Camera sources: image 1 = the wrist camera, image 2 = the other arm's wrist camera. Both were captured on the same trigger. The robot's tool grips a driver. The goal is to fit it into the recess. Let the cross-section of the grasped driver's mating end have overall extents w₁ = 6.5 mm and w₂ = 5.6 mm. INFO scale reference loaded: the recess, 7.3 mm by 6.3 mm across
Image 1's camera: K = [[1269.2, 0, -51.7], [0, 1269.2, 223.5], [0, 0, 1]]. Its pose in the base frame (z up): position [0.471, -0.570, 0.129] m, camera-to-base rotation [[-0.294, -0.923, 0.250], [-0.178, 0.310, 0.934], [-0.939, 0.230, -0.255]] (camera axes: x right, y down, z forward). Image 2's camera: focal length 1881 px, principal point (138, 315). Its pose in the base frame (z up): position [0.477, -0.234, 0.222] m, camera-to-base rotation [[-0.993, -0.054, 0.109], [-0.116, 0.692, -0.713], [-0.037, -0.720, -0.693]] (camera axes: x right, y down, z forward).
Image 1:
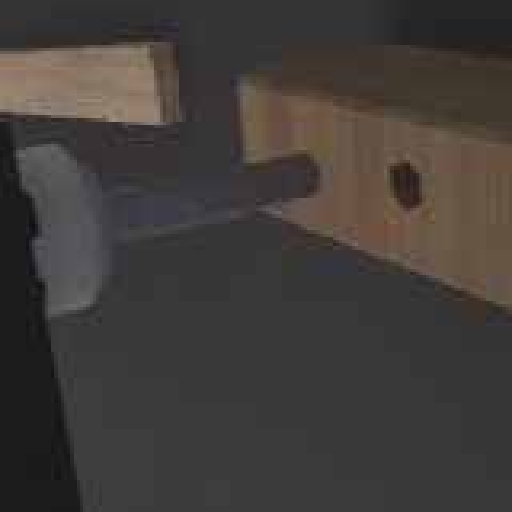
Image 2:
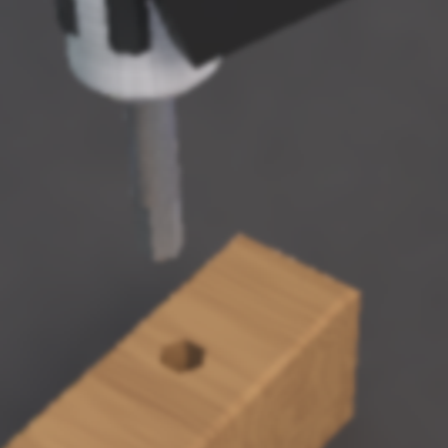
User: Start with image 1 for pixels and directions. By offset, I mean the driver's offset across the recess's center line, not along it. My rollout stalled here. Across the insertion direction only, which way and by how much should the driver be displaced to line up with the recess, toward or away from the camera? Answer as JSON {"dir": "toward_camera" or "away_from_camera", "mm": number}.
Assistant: {"dir": "away_from_camera", "mm": 4.4}

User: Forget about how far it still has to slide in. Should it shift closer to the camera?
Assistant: No

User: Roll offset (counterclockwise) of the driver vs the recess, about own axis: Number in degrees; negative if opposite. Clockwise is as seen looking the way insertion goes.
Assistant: -7.9
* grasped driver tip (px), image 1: (308, 175)
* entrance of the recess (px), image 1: (405, 185)
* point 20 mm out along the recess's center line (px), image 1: (273, 219)
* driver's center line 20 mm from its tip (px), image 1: (166, 205)
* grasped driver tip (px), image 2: (160, 248)
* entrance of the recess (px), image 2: (182, 356)
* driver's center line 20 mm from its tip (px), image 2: (151, 135)
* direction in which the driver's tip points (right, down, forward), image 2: [0.07, 0.74, 0.67]
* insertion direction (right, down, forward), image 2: [0.04, 0.72, 0.69]
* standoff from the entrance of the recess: 16.1 mm
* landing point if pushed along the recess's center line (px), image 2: (163, 329)
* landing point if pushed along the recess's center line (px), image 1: (416, 147)

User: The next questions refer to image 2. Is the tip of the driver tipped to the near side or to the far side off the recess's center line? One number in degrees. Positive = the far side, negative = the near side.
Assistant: -1.7

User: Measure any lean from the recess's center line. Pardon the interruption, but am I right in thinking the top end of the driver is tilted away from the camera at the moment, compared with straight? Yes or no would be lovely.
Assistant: Yes
